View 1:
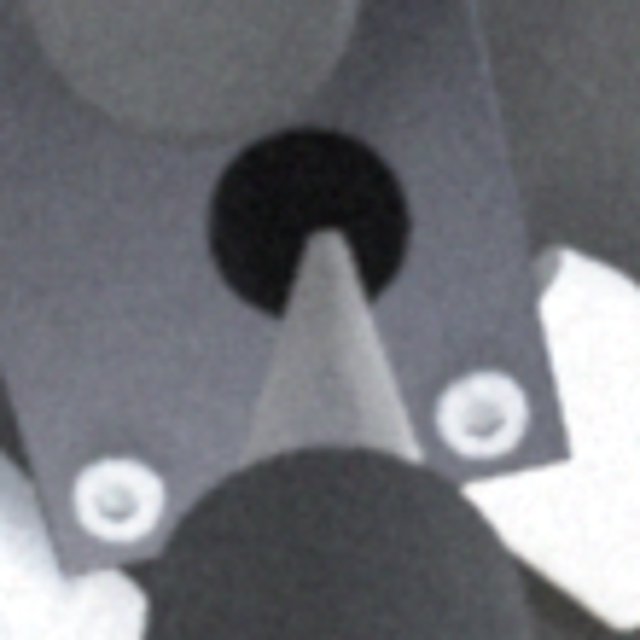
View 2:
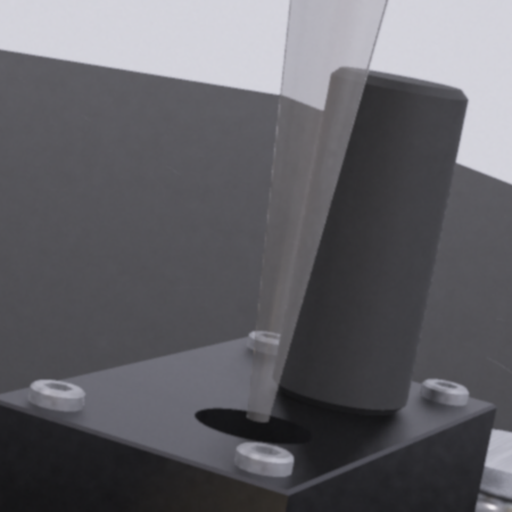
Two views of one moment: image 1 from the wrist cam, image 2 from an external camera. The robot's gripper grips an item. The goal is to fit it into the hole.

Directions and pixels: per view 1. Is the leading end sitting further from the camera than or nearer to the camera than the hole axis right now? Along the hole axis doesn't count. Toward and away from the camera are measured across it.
further
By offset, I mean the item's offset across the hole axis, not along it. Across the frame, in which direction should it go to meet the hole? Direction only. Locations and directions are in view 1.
left
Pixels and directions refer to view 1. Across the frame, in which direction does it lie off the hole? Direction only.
right
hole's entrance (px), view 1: [308, 226]
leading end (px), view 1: [326, 248]
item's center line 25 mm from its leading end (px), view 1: [329, 382]
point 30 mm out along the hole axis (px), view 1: [308, 386]
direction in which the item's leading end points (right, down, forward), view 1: [-0.03, -0.38, 0.92]
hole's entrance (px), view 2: [253, 425]
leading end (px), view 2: [257, 418]
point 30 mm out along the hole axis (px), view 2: [305, 159]
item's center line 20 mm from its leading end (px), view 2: [291, 240]
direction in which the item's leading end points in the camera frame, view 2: [-0.18, 0.97, 0.13]
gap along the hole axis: 1.2 mm
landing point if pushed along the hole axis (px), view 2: [255, 429]
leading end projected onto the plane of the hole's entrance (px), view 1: [326, 243]
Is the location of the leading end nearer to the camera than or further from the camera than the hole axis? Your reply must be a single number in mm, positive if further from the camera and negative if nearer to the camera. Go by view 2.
-1.5
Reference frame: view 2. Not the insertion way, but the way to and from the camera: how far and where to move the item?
1.5 mm farther from the camera
